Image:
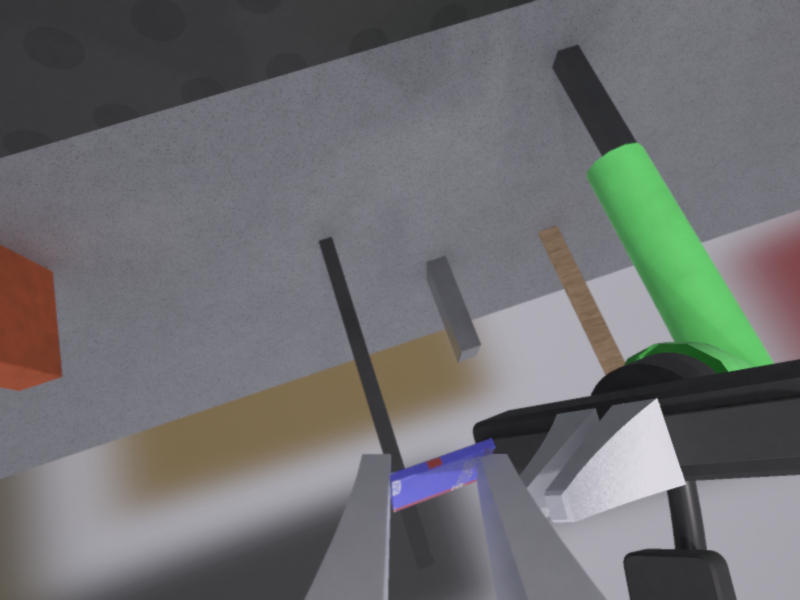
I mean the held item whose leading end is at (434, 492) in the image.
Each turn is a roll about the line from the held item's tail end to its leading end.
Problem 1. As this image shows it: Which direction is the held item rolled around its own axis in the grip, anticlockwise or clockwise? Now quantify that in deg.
anticlockwise, 19°
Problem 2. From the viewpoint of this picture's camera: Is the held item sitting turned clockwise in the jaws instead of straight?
no
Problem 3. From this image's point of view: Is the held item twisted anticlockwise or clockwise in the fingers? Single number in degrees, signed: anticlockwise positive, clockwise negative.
19
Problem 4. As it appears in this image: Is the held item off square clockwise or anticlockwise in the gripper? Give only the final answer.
anticlockwise
